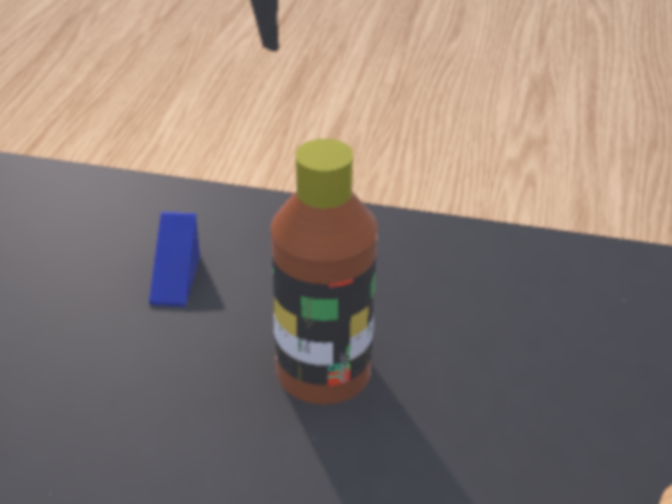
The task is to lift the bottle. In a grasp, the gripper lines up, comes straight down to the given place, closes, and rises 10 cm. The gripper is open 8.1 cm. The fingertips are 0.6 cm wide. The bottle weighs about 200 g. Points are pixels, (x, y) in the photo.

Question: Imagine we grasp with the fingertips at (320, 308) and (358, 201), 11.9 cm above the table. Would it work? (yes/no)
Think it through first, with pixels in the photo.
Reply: Way in: a finger hits the bottle at (352, 150).
Answer: no
